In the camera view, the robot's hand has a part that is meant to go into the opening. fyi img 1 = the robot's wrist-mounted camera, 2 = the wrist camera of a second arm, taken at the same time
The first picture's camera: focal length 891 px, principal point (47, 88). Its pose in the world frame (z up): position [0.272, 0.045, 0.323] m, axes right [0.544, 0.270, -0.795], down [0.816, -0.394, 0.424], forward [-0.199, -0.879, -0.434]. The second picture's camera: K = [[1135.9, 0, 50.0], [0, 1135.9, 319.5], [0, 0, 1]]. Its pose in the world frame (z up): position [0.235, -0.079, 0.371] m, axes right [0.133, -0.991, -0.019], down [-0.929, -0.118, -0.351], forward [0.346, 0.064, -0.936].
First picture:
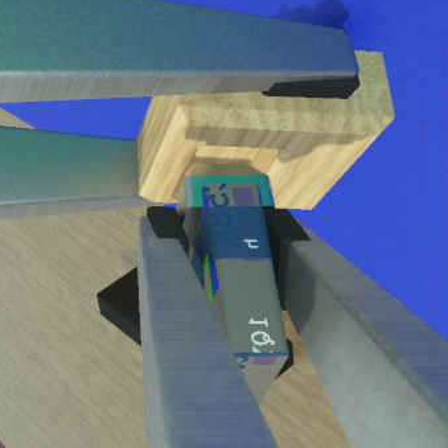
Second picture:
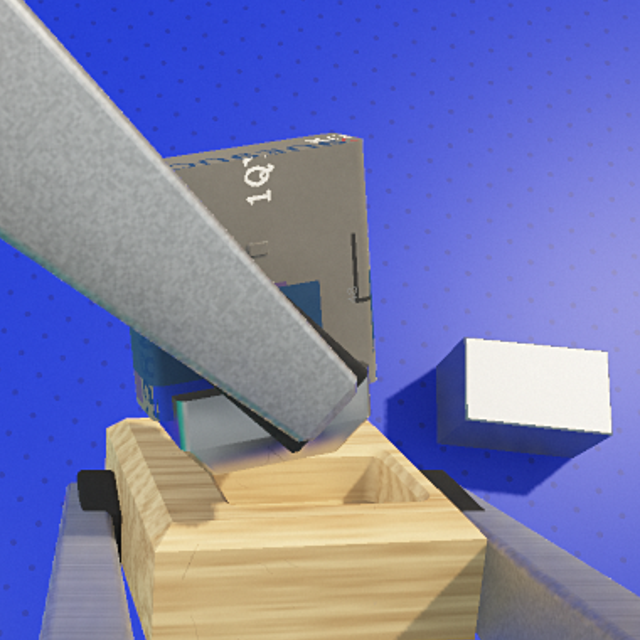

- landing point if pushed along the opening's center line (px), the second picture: (257, 494)
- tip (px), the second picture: (260, 448)

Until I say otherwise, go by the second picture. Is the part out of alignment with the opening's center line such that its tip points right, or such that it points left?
right

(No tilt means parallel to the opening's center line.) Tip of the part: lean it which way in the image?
Left

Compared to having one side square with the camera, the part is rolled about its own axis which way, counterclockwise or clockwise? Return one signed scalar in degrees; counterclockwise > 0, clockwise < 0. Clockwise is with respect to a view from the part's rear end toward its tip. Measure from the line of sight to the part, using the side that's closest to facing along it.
18.6
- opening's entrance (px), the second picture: (310, 475)
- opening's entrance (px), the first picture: (226, 176)
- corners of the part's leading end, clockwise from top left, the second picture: (184, 445), (306, 422), (340, 451), (210, 476)

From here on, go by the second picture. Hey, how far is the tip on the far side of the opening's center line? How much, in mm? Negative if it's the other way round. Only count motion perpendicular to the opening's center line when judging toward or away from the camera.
-7.5

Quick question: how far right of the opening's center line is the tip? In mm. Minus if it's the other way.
-6.3

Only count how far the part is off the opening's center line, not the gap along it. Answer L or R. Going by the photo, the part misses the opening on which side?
L
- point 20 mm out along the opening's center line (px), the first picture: (235, 276)
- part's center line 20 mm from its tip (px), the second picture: (247, 289)
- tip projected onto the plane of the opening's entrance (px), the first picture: (211, 156)
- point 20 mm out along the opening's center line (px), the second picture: (322, 325)
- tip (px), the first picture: (213, 187)
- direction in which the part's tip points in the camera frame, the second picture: [0.13, 0.96, 0.27]
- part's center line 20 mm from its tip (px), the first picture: (228, 289)
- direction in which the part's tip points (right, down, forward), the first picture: [-0.01, -0.80, 0.60]

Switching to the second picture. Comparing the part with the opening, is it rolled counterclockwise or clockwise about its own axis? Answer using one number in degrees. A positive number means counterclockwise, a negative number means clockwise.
4.7

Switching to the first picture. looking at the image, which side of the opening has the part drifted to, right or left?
left

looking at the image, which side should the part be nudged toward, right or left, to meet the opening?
right
